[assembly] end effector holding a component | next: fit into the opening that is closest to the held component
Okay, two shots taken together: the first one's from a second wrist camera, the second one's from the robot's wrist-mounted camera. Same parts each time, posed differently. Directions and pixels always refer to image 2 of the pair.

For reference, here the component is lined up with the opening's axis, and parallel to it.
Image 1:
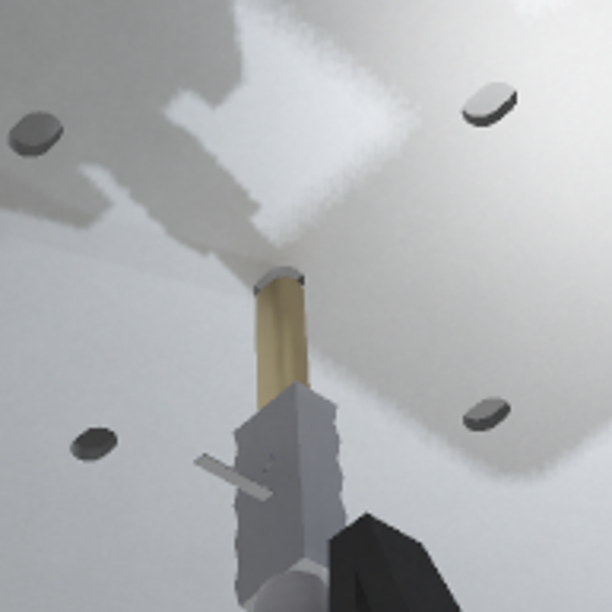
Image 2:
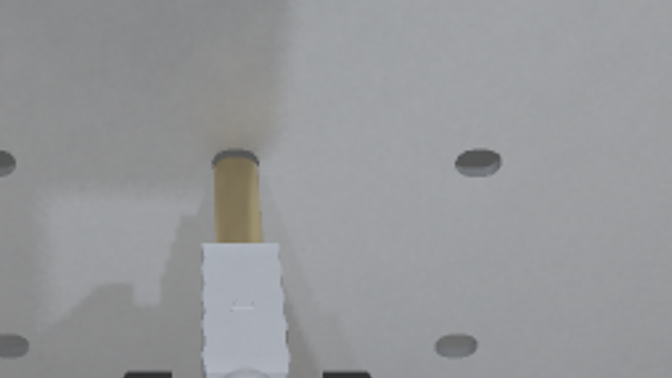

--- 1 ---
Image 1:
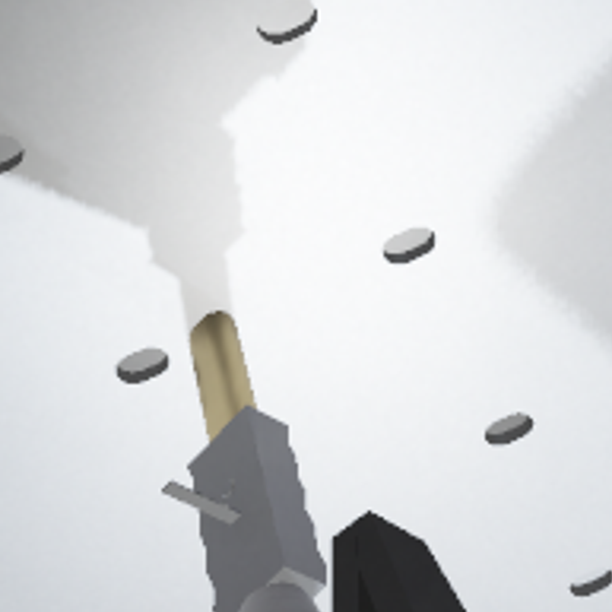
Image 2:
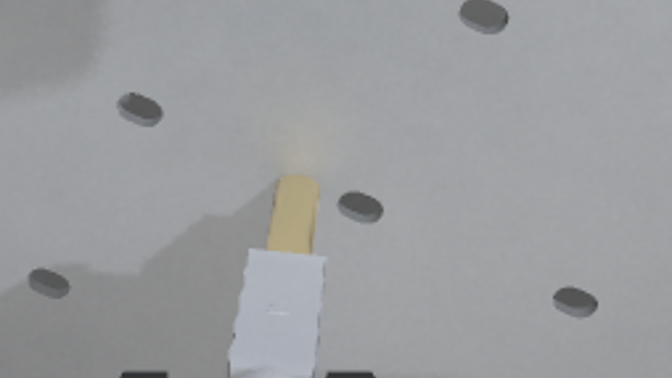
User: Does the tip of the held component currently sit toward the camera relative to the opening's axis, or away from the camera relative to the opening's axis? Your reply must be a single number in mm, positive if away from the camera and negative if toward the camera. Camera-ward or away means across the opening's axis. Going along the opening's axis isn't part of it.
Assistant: -2.6
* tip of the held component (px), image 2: (298, 187)
